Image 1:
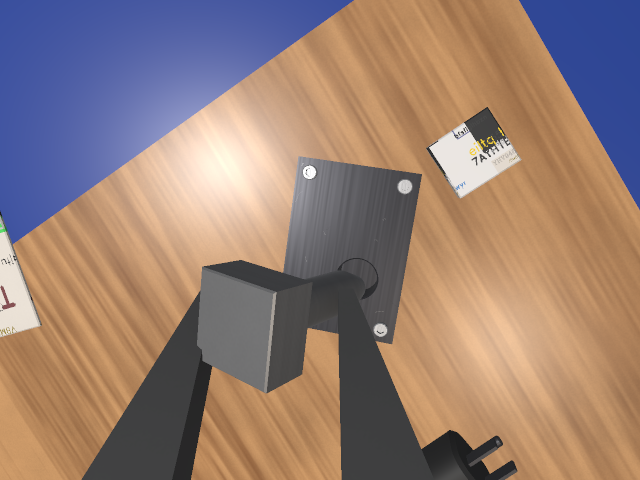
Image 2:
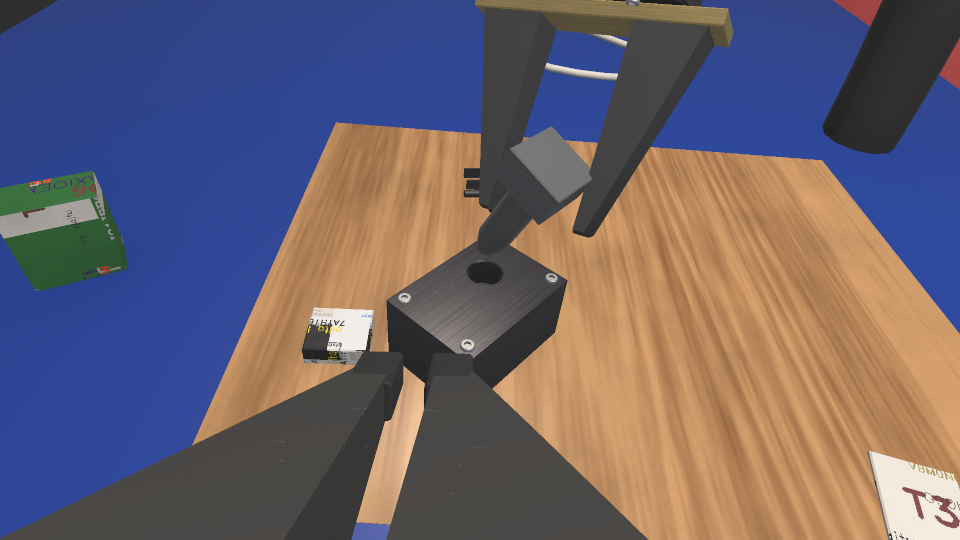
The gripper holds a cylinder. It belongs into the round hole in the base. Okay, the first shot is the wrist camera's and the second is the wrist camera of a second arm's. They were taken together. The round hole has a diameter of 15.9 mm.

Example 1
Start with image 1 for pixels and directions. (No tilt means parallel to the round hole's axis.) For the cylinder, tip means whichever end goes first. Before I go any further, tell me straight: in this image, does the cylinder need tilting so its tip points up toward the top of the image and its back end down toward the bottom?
Yes
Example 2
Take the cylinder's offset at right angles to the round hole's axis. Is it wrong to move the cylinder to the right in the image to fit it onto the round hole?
Yes
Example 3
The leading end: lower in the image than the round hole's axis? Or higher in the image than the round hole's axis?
higher
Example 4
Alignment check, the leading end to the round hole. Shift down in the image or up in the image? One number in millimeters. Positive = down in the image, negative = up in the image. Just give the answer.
0.6
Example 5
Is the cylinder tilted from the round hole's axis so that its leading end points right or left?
right
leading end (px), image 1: [354, 286]
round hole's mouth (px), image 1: [356, 279]
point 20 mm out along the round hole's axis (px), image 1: [351, 291]
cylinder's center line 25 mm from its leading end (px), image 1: [314, 300]
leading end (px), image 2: [485, 246]
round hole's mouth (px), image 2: [485, 272]
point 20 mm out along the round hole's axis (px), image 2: [488, 238]
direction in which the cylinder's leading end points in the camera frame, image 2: [-0.40, 0.48, 0.78]
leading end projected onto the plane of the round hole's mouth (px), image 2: [482, 272]
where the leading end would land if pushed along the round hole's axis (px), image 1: [358, 277]
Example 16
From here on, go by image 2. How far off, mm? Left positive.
1.0 mm
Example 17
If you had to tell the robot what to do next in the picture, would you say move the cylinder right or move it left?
I'd say move it right.
